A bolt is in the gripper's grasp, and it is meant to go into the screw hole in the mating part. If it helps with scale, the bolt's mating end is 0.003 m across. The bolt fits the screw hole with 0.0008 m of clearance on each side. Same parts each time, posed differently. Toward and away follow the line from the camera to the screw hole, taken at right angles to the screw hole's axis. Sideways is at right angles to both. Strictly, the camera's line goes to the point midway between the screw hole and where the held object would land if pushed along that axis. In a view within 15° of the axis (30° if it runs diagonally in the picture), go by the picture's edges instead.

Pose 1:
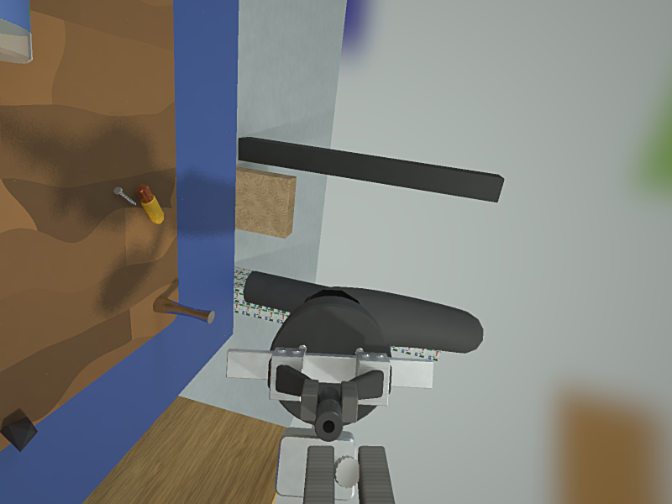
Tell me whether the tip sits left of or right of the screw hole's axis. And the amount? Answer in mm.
left, 3 mm
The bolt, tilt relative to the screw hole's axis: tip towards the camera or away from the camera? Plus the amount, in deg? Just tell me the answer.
away, 7°
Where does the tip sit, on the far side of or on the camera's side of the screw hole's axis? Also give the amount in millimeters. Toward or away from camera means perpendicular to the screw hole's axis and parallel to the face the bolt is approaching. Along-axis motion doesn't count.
far side, 2 mm
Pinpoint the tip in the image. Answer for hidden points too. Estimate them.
(317, 447)

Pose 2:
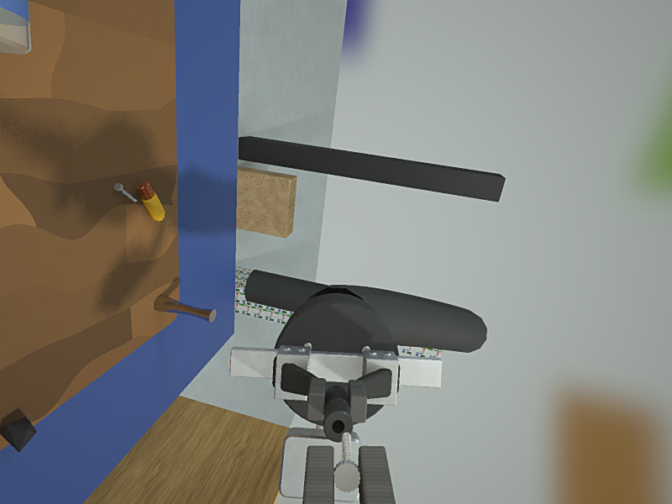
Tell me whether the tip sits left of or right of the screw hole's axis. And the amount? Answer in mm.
right, 2 mm
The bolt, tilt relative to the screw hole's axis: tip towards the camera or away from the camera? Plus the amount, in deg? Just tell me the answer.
towards, 3°
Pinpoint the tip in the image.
(346, 436)

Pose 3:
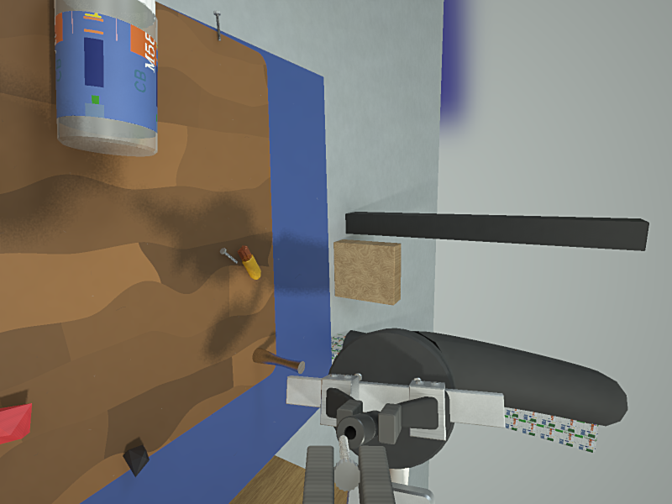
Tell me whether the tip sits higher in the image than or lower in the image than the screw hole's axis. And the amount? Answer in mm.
lower, 1 mm
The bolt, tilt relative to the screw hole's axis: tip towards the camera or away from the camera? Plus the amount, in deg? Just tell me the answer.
away, 13°
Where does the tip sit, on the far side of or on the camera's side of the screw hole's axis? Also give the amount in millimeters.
0 mm
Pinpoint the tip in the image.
(343, 439)

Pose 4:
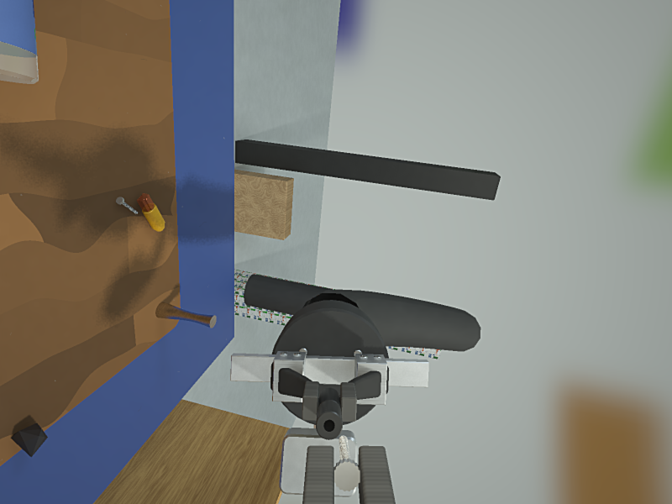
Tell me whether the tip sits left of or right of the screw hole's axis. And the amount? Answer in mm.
right, 5 mm
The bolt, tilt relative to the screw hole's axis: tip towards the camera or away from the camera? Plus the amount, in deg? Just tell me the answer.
0°
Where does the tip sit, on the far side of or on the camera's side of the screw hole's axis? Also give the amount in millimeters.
camera's side, 3 mm
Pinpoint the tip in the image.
(343, 439)

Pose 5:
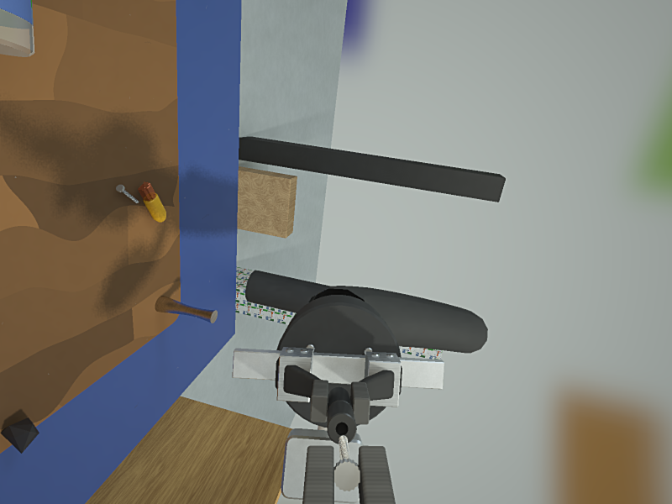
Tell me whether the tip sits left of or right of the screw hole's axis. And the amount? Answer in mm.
0 mm
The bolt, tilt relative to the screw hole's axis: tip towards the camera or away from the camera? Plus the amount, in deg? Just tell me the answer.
0°
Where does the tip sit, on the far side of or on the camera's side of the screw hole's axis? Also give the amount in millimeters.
0 mm
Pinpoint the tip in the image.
(343, 439)

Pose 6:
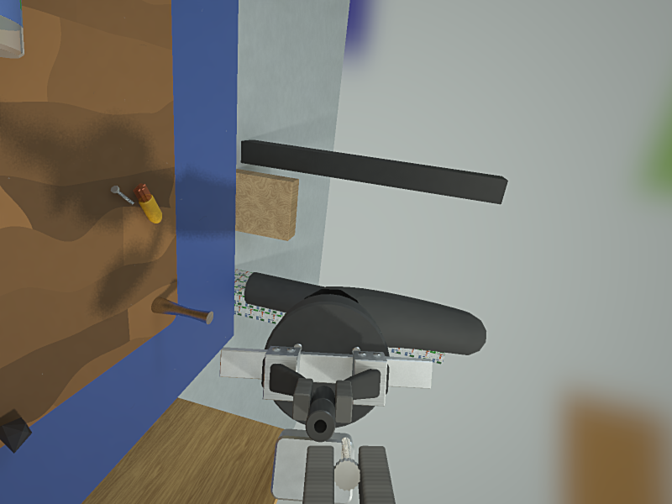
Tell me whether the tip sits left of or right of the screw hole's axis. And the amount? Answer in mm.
right, 9 mm
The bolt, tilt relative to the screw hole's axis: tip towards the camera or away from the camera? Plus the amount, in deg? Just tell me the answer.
away, 1°
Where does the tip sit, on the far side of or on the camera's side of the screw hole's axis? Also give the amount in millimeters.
far side, 2 mm
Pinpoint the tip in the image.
(345, 441)

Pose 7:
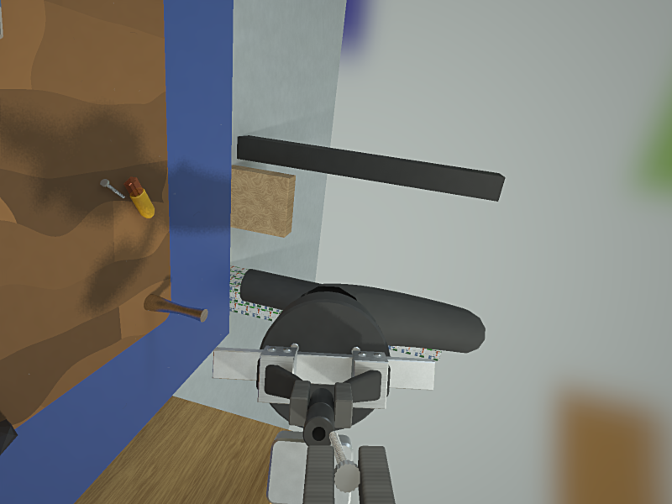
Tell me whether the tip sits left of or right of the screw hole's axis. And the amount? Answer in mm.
right, 5 mm
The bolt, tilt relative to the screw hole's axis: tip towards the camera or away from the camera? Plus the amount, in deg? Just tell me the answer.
towards, 4°
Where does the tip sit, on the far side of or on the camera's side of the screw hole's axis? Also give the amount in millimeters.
0 mm
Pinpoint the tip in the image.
(333, 435)

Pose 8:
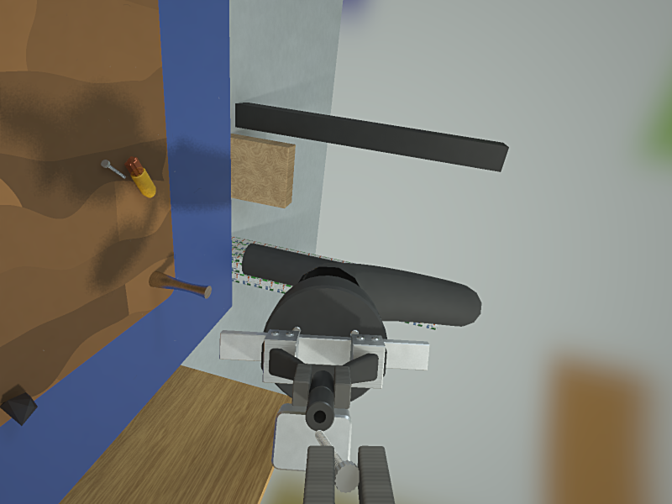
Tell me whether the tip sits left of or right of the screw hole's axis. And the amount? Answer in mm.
0 mm
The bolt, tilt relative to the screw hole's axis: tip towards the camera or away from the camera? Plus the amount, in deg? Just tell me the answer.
0°
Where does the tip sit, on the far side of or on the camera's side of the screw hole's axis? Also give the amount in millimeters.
far side, 1 mm
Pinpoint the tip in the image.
(318, 434)
